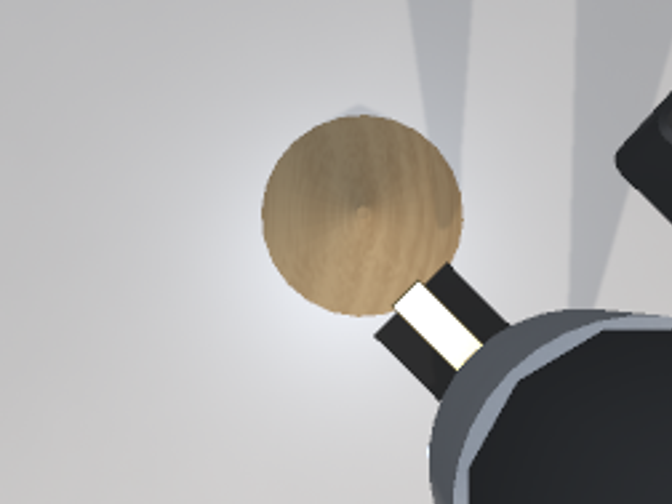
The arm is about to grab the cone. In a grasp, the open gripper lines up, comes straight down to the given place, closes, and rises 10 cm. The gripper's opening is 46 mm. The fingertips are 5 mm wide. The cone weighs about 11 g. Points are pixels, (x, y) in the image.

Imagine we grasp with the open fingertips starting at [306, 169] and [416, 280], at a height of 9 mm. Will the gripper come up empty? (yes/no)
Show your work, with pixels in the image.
Way in: clear.
The fingers overlap it by 9 mm from their tips.
They meet a corner or a slope.
That's too steep for friction to hold.
Answer: yes
